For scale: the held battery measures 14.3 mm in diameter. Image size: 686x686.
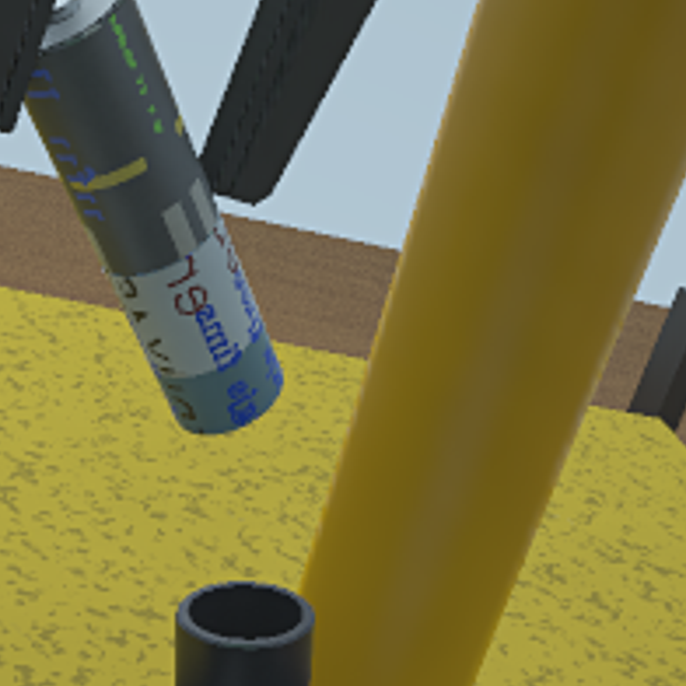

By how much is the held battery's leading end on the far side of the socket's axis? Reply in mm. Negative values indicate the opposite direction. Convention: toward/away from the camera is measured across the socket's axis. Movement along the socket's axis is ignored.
3.0
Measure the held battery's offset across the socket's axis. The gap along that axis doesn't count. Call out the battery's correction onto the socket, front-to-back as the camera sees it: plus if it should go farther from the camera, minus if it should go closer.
-3.0 mm
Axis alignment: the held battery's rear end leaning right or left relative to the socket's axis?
left
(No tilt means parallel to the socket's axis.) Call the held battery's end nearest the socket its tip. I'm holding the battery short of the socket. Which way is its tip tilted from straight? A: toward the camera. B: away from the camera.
B
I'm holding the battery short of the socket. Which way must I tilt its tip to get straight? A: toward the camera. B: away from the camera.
A
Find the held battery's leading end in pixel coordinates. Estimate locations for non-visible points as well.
[229, 397]
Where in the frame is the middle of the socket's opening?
[245, 611]
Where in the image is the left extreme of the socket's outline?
[187, 609]
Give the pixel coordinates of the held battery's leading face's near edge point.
[234, 433]
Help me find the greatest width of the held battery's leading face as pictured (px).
117
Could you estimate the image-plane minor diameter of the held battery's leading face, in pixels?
68
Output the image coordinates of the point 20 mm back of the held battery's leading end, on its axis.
[171, 264]
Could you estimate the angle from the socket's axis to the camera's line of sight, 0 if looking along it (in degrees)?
62
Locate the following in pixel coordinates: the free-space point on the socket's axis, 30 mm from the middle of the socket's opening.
[255, 392]
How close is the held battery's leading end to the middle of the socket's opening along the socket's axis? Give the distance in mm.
28.3 mm
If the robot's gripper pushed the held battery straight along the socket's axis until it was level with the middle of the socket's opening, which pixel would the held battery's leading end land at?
[222, 600]
